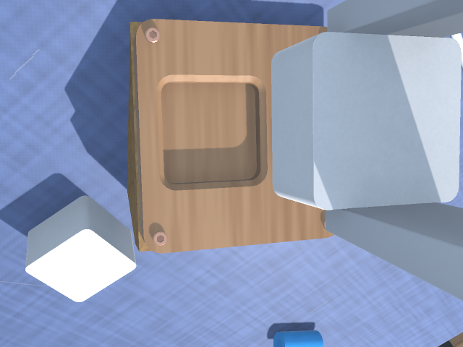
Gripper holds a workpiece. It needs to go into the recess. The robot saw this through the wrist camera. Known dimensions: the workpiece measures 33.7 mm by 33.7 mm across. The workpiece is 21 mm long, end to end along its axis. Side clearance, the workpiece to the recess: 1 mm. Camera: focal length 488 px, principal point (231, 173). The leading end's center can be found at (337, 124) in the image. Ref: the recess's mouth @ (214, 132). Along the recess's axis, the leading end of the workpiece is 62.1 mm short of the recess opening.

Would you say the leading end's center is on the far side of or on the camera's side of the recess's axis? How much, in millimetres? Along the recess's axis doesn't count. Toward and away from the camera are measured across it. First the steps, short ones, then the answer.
Leading end at (337, 124), recess at (214, 132)
Gap along the axis ≈ 62.1 mm
Pushed straight in, it lands at (251, 128)
Its miss has a component of 37.5 px away from the camera
Scale that way ≈ 2.68 px/mm
Offset = 37.5 / 2.68 = 14.0 mm
Final answer: 14.0 mm to the far side

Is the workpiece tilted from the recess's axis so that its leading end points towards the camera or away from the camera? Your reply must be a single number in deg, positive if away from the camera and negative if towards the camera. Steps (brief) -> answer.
If it were straight, the workpiece would be seen about 29° from end-on
It's seen about 29° from end-on
Its back end leans 29 - 29 = 0°
Final answer: 0
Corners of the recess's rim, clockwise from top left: (161, 80), (260, 81), (262, 180), (165, 185)
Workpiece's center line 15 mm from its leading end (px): (373, 122)
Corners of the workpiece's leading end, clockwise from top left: (270, 50), (398, 54), (397, 190), (272, 198)
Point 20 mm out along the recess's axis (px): (230, 131)
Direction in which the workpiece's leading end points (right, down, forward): [-0.29, -0.07, 0.95]
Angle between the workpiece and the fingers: 1 degree
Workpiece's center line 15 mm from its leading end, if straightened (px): (373, 122)
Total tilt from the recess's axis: 0 degrees
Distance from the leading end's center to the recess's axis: 14.0 mm
